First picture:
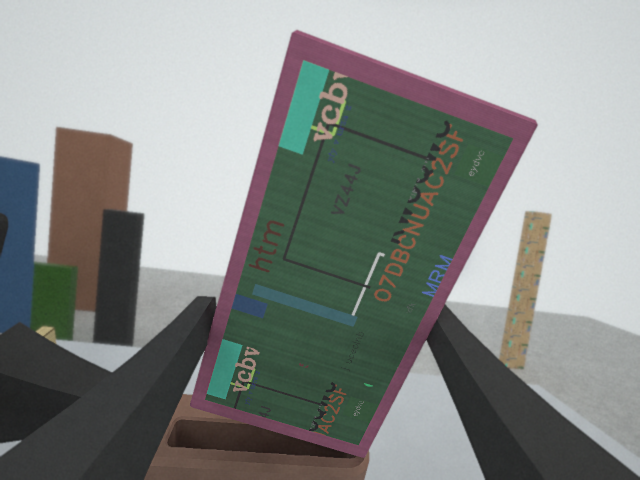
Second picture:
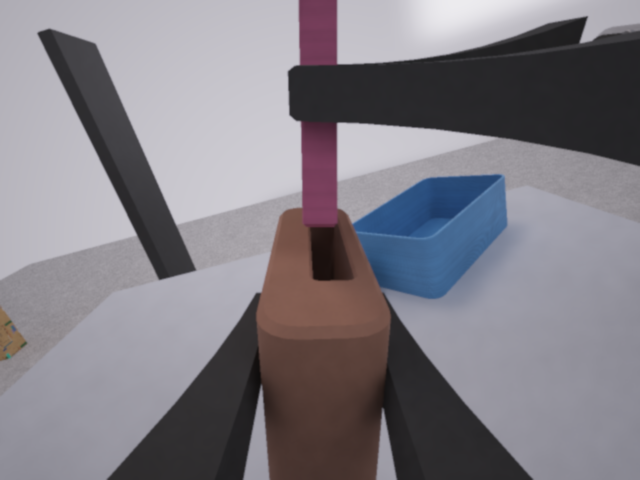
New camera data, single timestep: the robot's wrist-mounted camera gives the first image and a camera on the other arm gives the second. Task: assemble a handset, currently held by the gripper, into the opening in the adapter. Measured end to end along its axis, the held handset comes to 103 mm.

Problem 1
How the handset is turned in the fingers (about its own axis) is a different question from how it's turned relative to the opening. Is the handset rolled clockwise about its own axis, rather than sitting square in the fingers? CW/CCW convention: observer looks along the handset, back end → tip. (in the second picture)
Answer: Yes
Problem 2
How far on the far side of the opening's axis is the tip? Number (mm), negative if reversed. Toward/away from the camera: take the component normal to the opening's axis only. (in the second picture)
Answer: 4
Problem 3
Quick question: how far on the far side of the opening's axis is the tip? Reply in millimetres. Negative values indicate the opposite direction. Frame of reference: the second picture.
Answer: 4
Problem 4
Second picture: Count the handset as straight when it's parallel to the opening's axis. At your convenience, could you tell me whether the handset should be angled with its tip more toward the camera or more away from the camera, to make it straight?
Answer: Away
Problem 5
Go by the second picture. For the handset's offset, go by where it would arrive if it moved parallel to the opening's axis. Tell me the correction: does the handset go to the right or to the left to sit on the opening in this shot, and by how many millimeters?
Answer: To the right, 1 millimeter
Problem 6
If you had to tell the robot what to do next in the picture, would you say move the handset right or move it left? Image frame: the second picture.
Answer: I'd say move it right.
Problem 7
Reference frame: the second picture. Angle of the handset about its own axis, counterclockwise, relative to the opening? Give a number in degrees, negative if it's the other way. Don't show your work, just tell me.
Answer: -5
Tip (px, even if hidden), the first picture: (280, 423)
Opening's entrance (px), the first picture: (264, 436)
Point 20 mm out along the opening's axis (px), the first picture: (270, 386)
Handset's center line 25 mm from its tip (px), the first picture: (305, 360)
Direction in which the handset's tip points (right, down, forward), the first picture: [-0.32, 0.90, 0.30]
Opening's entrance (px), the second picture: (326, 235)
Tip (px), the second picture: (323, 214)
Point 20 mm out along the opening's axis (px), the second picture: (326, 168)
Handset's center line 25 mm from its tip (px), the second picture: (323, 130)
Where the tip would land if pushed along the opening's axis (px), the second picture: (323, 230)
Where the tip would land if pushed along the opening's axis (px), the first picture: (278, 436)
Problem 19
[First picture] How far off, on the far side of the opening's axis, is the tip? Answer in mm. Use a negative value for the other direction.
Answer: 1
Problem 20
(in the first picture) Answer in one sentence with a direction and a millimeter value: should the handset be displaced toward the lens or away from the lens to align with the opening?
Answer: It should be displaced 1 mm toward the lens.
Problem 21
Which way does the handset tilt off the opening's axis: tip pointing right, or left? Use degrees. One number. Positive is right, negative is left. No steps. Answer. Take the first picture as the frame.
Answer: -11
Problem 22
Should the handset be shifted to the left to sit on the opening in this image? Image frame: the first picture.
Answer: Yes
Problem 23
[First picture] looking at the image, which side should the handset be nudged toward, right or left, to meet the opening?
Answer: left
